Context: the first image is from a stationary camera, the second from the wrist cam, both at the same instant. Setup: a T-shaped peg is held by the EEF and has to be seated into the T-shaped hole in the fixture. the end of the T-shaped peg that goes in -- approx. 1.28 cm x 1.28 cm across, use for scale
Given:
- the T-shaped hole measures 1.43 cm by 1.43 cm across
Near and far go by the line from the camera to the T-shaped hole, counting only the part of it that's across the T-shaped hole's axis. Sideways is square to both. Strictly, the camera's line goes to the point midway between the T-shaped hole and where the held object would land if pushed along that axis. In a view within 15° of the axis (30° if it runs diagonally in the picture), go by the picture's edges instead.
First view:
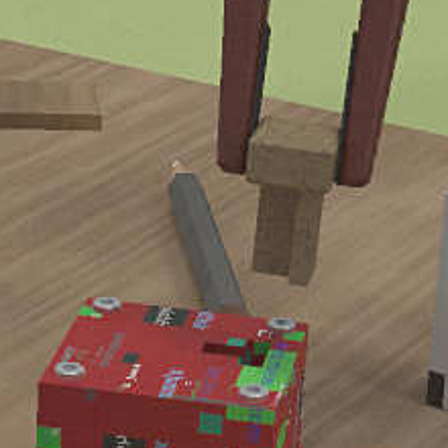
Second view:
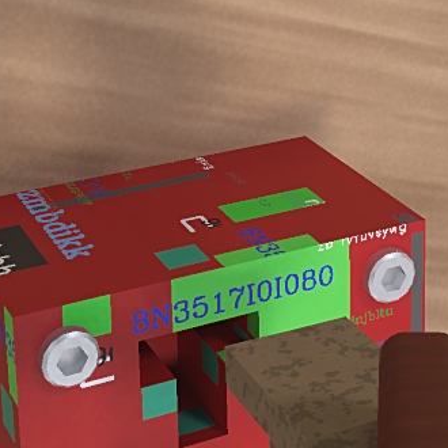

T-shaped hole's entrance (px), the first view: (234, 351)
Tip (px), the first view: (281, 272)
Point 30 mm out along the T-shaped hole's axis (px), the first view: (242, 222)
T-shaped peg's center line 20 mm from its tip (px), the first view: (292, 184)
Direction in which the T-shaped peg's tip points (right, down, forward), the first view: [-0.11, 0.92, 0.39]
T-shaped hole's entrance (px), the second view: (201, 384)
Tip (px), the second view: (288, 391)
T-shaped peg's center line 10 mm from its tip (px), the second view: (333, 440)
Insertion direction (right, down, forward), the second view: [-0.46, -0.21, 0.86]
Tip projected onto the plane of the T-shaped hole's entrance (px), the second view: (207, 305)
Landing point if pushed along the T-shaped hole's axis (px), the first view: (276, 357)
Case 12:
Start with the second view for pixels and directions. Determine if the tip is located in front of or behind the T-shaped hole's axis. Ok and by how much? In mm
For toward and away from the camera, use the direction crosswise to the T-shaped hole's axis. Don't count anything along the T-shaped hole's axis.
In front, 7.1 mm
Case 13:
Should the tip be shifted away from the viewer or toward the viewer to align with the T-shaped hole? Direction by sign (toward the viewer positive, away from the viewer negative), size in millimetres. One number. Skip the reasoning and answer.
-7.1
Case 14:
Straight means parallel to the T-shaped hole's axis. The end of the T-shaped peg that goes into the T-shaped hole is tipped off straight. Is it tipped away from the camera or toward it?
away
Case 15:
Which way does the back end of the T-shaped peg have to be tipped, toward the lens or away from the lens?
Away from the lens
